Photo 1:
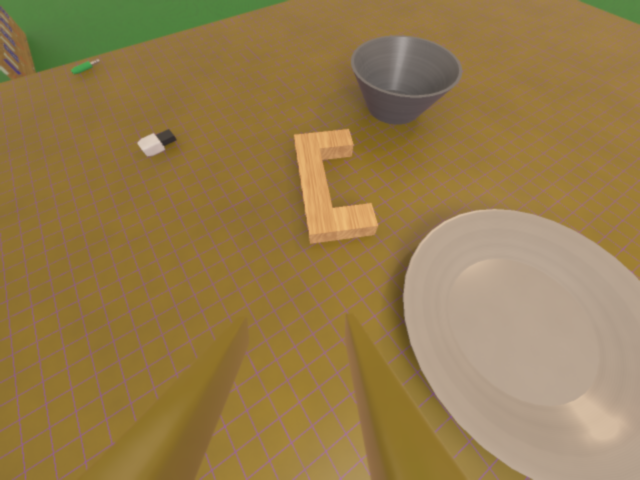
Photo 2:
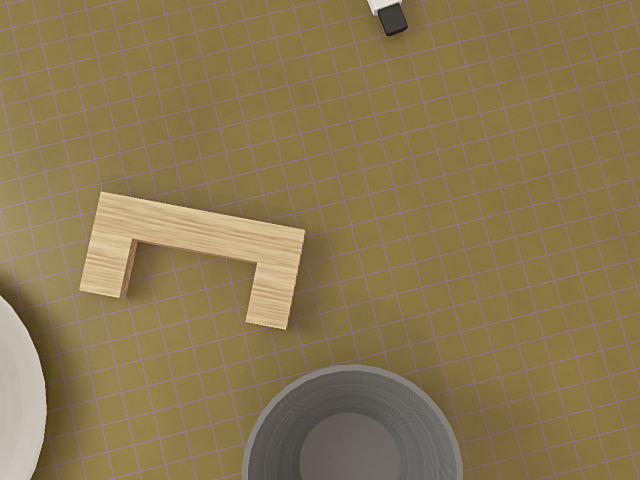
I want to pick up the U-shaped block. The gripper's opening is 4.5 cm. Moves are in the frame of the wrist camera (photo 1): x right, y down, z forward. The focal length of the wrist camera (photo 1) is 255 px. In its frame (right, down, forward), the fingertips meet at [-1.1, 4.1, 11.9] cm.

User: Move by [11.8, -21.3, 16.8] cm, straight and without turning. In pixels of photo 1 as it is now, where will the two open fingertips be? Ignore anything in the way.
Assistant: [395, 87] and [434, 86]

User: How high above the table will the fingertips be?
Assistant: 4.9 cm

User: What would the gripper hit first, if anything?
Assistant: The bowl

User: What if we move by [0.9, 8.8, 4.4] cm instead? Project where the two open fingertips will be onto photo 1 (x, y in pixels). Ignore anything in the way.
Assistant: [282, 442] and [352, 440]

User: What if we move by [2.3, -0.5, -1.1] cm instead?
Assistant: [295, 326] and [401, 323]

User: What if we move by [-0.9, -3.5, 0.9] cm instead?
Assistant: [236, 253] and [326, 251]

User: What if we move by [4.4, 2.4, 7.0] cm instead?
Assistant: [334, 328] and [395, 327]
